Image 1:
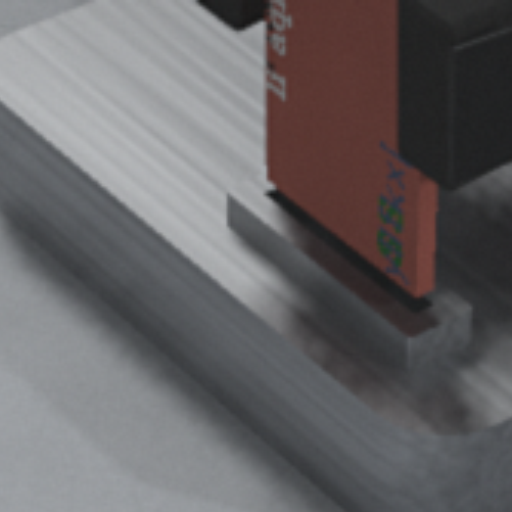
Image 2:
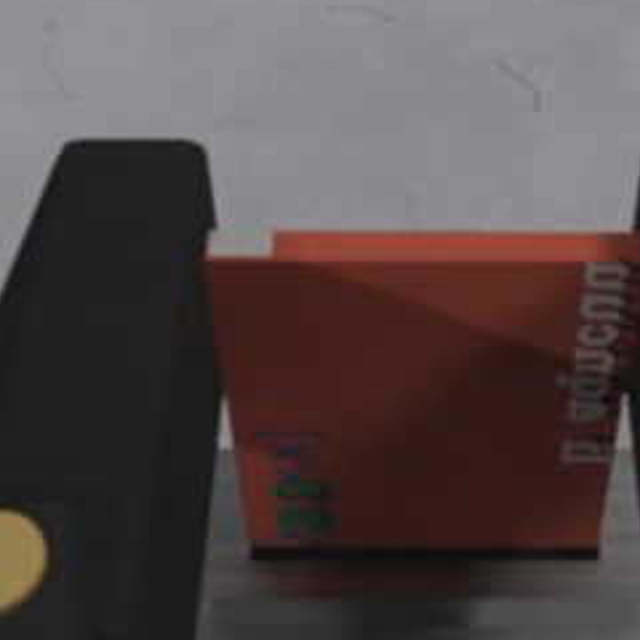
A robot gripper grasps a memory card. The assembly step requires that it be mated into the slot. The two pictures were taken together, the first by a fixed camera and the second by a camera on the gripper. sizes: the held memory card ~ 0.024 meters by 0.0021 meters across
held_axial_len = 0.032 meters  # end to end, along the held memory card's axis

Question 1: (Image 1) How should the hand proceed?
It's lined up and straight, so slide it straight in.
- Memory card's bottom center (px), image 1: (347, 234)
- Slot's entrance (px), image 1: (347, 248)
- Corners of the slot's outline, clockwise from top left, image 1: (262, 193), (282, 184), (434, 304), (414, 314)
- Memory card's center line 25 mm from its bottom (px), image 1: (350, 14)
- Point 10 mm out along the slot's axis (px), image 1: (349, 163)
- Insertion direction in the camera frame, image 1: [-0.01, 0.71, 0.71]
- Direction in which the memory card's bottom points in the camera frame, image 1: [0.00, 0.71, 0.71]
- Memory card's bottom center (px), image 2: (423, 533)
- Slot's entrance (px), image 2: (425, 544)
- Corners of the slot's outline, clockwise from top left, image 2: (252, 528), (597, 528), (600, 561), (249, 561)
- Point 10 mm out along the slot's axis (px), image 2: (425, 471)
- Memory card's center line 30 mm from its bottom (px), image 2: (425, 266)
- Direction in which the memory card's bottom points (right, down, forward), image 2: [0.00, 0.71, 0.71]
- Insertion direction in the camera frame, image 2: [0.00, 0.70, 0.71]
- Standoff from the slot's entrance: 2 mm
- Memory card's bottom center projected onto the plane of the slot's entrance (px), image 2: (423, 544)
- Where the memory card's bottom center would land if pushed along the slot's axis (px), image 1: (347, 248)
